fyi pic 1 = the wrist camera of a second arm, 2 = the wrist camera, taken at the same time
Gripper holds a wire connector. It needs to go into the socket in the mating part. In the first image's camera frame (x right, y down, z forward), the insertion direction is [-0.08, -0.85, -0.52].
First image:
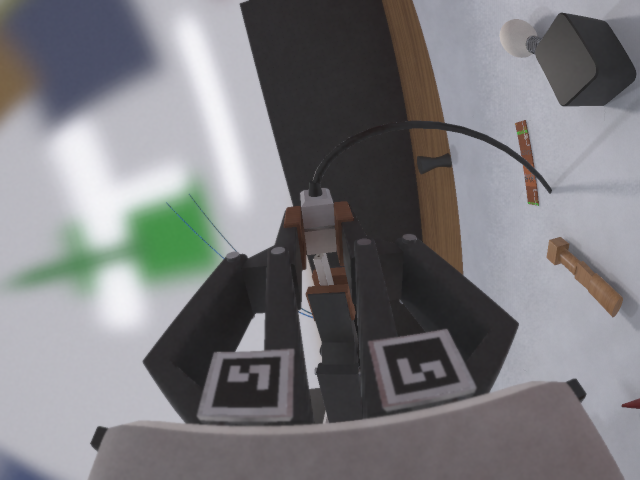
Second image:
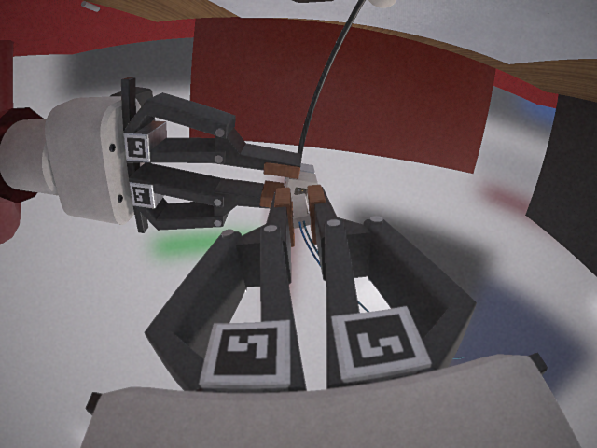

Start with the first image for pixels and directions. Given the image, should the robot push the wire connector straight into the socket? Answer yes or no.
No. Swing the wire connector's rear end 7.9 deg left and 3.0 deg to the far side, pivoting on its tip. Twist it 24.7 deg clockwise, as seen from its rear end. Shift the wire connector 1.1 mm right and 1.0 mm to the far side. Then push it straight in.
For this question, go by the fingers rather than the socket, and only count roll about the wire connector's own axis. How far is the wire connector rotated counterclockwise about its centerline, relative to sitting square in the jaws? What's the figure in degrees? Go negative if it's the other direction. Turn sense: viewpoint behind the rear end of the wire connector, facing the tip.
8.9
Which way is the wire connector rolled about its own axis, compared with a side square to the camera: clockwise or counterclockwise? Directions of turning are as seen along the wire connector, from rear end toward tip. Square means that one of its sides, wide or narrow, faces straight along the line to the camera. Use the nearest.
counterclockwise
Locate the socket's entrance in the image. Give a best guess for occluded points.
(320, 244)
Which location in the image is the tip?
(319, 255)
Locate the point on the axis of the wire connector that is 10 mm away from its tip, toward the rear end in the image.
(323, 271)
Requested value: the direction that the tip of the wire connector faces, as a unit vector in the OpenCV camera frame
[-0.22, -0.85, -0.47]
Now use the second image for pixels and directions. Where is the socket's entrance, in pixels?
(301, 191)
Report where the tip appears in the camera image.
(299, 198)
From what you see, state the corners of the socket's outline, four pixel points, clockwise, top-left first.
(295, 186), (308, 188), (306, 196), (293, 194)
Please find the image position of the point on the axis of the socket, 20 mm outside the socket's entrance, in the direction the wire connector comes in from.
(303, 211)
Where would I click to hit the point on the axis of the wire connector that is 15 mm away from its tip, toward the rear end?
(300, 209)
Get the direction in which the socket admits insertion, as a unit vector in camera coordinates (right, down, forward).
[-0.06, -0.58, 0.81]
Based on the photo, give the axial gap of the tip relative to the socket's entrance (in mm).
5.6
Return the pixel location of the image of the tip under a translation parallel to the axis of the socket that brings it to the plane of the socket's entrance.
(299, 193)
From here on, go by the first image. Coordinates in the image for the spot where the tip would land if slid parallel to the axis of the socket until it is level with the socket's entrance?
(318, 245)
